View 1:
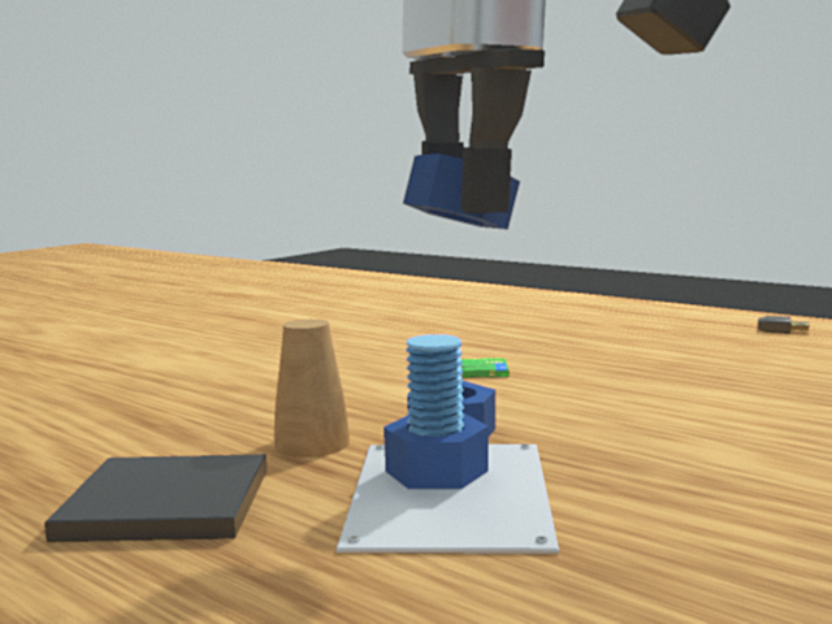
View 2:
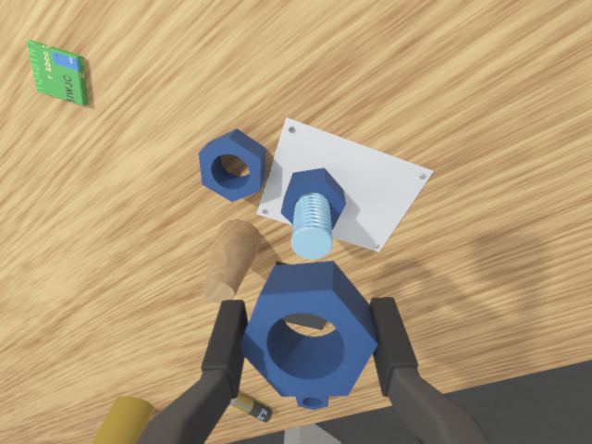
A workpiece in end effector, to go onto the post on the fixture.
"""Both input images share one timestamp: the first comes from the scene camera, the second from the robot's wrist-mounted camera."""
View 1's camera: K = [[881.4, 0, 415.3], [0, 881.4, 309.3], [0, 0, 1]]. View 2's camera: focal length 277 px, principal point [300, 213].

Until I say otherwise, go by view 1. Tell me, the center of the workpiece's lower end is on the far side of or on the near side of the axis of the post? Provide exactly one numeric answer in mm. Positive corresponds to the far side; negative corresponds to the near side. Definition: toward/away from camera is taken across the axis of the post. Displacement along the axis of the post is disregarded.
2.7
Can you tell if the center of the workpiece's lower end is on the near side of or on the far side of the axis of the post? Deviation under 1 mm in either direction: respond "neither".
far side
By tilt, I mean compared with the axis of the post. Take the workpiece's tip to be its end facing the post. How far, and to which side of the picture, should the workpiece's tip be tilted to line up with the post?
15.3° to the right
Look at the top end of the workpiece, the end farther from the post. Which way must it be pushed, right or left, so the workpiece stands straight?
Left
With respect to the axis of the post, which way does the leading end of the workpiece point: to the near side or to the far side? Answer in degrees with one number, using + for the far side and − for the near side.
-10.3
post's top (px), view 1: [433, 340]
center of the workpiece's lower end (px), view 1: [455, 217]
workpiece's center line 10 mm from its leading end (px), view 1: [461, 193]
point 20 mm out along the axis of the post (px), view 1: [432, 292]
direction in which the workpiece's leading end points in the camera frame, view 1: [-0.24, 0.97, 0.02]
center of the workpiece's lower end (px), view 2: [311, 308]
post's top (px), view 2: [311, 244]
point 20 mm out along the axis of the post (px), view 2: [311, 270]
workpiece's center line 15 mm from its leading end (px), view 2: [306, 335]
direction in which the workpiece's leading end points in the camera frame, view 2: [0.14, -0.26, 0.96]
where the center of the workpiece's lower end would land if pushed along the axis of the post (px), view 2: [312, 229]
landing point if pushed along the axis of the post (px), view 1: [457, 338]
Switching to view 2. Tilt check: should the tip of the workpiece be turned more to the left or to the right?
left
